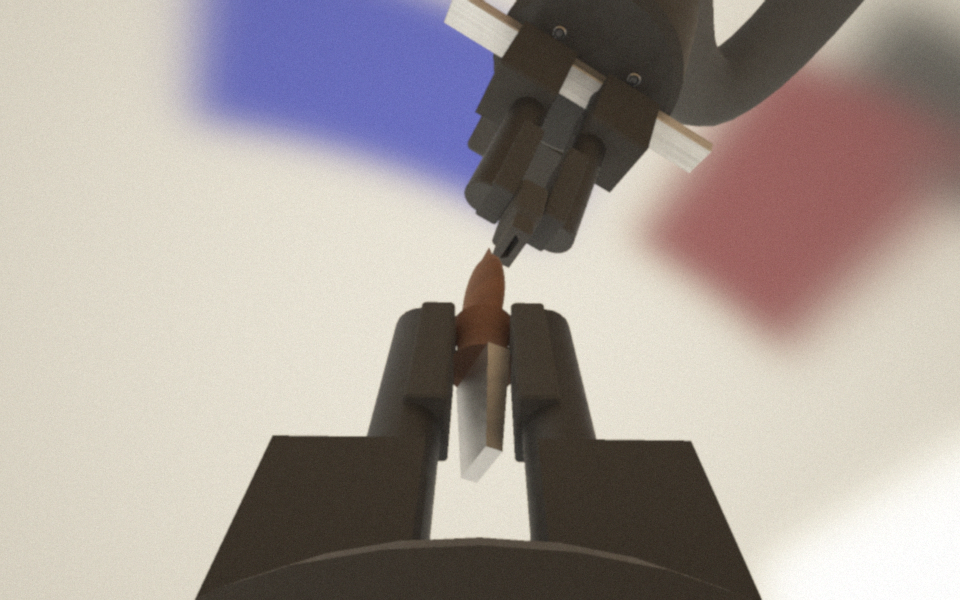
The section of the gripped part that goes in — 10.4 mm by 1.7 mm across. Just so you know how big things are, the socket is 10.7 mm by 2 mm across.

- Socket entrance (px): x=510, y=247
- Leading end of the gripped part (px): x=483, y=261
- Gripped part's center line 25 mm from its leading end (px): x=482, y=317
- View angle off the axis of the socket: 41°
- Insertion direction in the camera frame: [0.23, -0.69, 0.69]
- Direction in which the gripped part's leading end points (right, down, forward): [0.01, -0.61, 0.79]
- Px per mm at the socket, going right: 3.4
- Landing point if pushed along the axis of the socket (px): x=491, y=238
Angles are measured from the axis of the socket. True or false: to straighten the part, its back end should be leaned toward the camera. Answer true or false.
false
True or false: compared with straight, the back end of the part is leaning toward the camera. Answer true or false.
true
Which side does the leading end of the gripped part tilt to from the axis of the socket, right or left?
Left
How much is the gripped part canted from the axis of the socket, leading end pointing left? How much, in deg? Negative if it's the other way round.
11
